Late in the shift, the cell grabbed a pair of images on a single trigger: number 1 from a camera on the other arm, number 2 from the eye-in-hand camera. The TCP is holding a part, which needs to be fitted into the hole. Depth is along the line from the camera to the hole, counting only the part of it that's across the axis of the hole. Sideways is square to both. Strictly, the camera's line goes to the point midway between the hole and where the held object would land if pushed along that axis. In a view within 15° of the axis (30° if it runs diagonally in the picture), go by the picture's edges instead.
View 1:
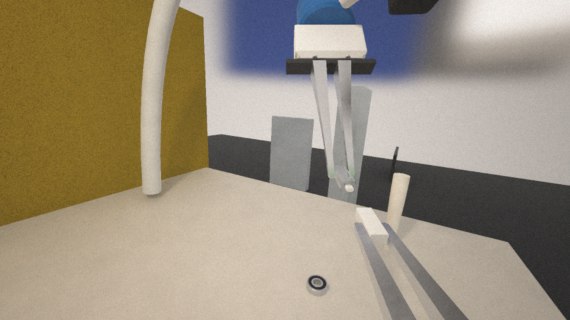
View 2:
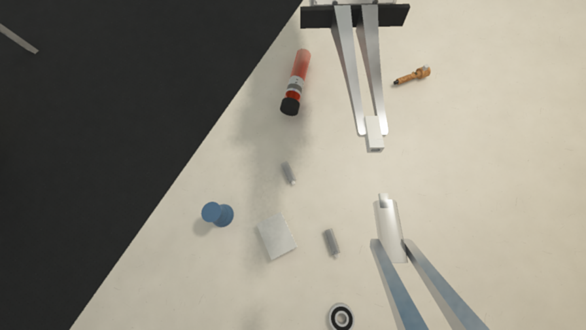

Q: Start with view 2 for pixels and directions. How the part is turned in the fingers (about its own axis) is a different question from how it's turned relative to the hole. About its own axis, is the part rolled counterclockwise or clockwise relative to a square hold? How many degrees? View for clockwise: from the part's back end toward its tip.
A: Can't tell exactly from this view: somewhere between 7° clockwise and 23° counterclockwise. I'd look again from closer, or from another side.
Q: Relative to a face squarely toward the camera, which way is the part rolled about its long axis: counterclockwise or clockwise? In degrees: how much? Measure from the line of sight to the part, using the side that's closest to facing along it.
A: Hard to tell from this view: somewhere between 32° clockwise and 16° counterclockwise. I'd look again from closer, or from another side.
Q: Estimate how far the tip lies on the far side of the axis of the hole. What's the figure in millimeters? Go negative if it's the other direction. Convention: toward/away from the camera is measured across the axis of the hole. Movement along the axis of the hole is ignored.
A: 0
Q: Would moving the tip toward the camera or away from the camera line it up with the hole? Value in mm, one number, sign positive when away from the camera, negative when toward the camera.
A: 0
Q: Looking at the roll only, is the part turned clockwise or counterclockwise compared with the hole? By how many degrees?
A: Can't tell exactly from this view: somewhere between 5° clockwise and 25° counterclockwise. A closer look or another angle would help.
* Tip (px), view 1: (350, 189)
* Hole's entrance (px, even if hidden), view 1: (363, 212)
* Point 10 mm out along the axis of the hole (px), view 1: (358, 203)
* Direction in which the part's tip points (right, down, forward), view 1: [0.00, 0.36, -0.93]
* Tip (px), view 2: (382, 193)
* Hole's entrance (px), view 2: (375, 150)
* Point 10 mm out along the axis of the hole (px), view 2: (377, 164)
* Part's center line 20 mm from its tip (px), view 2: (388, 229)
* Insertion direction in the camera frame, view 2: [0.01, -0.90, 0.43]
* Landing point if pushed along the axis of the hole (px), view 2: (375, 150)
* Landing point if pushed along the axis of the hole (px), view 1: (363, 212)
